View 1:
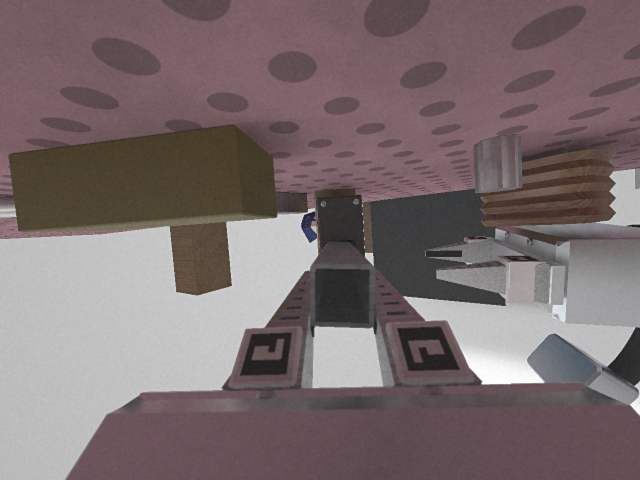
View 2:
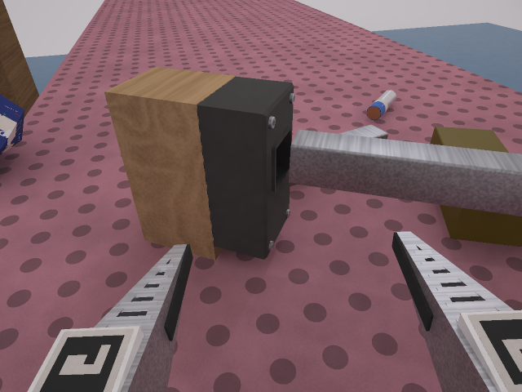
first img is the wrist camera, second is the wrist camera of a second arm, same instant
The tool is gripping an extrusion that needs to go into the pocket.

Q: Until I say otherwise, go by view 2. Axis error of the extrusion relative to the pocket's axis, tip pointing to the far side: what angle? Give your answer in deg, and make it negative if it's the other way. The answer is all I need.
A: -6
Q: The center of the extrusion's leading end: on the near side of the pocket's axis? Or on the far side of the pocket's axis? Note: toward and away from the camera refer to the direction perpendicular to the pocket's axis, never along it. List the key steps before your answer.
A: Tip at (293, 155), pocket at (283, 159)
Gap along the axis ≈ 3.6 mm
Pushed straight in, it lands at (286, 154)
Its miss has a component of 2.2 px to the far side
Scale that way ≈ 0.55 px/mm
Offset = 2.2 / 0.55 = 4.0 mm
Answer: far side
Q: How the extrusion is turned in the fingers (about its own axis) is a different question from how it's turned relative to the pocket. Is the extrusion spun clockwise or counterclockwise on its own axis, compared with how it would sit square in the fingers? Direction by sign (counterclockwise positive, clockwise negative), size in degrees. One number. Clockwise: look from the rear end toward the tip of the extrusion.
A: -4
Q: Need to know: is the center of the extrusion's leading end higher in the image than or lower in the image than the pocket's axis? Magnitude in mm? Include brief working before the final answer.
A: Tip at (293, 155), pocket at (283, 159)
Gap along the axis ≈ 3.6 mm
Pushed straight in, it lands at (286, 154)
Its miss has a component of 4.9 px toward the top of the picture
Scale that way ≈ 2.13 px/mm
Offset = 4.9 / 2.13 = 2.3 mm
Answer: 2.3 mm higher
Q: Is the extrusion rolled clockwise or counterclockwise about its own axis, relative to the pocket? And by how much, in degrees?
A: 4° clockwise
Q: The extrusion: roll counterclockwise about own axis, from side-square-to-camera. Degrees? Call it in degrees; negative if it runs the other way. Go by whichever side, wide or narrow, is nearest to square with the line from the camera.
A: 25
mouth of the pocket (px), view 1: (343, 252)
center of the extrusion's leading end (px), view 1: (338, 253)
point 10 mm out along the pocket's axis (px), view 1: (345, 253)
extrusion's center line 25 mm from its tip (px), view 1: (339, 256)
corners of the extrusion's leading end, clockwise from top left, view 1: (327, 241), (350, 241), (350, 265), (326, 265)
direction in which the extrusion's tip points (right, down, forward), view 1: [0.07, -0.04, 1.00]
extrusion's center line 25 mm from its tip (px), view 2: (347, 162)
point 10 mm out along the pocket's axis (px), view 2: (304, 162)
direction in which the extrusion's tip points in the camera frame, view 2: [-0.97, -0.15, 0.21]
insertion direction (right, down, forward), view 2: [-0.93, -0.20, 0.30]
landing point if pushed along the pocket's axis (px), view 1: (338, 253)
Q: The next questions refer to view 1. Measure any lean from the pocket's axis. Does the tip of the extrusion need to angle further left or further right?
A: Further left
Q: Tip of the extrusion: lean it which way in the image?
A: Left
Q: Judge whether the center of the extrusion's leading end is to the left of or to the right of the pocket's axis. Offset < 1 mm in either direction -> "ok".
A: left
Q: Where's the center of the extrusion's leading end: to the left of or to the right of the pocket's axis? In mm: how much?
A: 4.6 mm left
